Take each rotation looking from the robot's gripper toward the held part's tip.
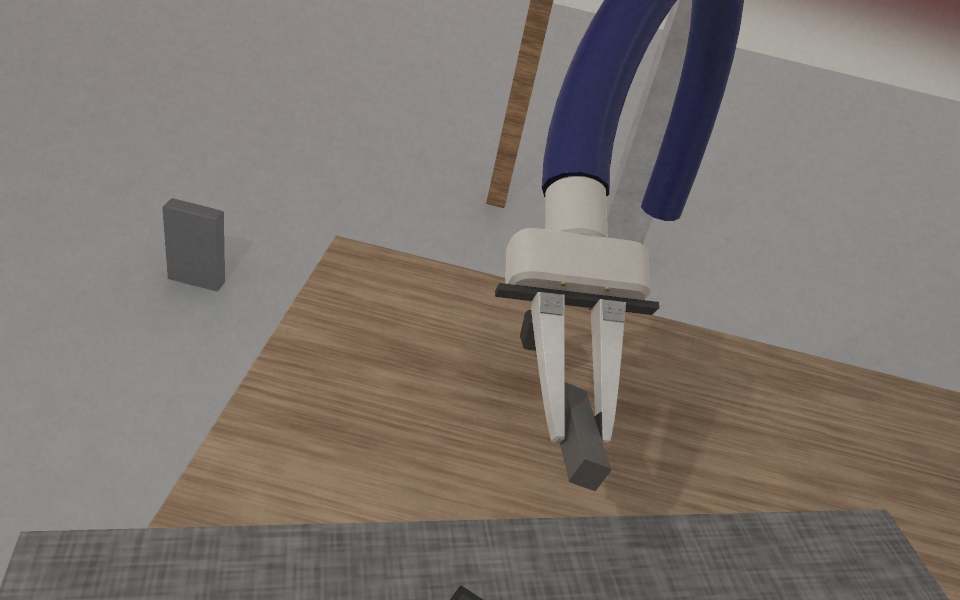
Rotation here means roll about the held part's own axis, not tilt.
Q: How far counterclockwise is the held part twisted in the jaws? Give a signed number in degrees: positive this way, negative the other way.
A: +17.2
